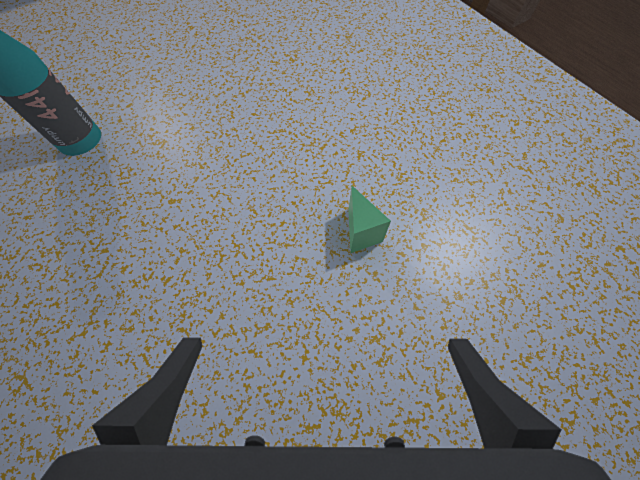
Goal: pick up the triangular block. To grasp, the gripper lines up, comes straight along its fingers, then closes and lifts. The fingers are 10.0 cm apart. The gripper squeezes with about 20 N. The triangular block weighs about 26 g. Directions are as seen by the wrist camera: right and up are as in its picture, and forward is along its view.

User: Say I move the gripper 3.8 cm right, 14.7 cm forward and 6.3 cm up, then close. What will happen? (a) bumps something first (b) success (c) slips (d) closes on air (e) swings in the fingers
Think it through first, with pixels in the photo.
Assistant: Open fingertips: (308, 214) and (424, 214)
Their height above the table: 2.8 cm
Way in: clear.
The fingers overlap it by 2.2 cm from their tips.
Width at the pads: 2.9 cm
Once gripped, the pads press on it head-on.
Weight: about 26 g
Center of mass: (362, 224)
The pads can hold that.
Answer: b

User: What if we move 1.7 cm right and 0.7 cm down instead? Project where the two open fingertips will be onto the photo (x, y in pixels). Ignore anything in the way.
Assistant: (244, 358) and (491, 360)

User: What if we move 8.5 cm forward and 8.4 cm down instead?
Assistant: (248, 426) and (397, 427)

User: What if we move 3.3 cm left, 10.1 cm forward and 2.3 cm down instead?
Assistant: (206, 329) and (345, 330)

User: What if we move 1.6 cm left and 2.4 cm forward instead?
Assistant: (187, 325) and (396, 326)
